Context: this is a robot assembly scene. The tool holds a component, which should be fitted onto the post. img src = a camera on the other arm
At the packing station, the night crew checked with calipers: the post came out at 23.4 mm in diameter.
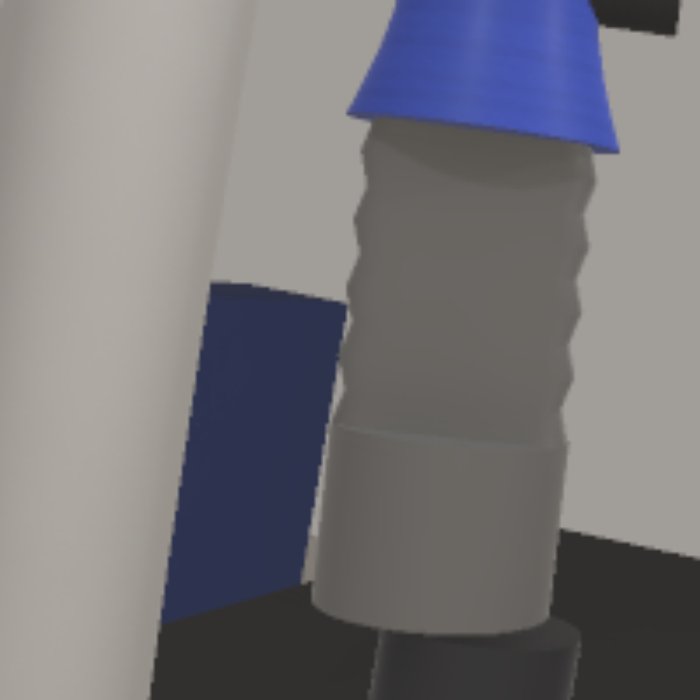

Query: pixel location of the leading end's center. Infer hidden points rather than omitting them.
(432, 607)
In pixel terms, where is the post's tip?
(484, 623)
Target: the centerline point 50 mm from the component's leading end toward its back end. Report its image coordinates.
(479, 189)
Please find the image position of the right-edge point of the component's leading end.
(548, 616)
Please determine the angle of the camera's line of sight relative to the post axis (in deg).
76 deg
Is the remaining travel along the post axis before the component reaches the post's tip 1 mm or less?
Yes
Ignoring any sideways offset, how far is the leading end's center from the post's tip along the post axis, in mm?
1 mm
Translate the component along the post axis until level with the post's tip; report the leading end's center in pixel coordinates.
(430, 614)
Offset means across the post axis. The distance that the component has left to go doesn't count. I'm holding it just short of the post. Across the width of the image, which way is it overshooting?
To the left.
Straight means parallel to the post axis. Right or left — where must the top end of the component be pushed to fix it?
It must be pushed to the right.
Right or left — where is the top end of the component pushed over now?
It is pushed over to the left.
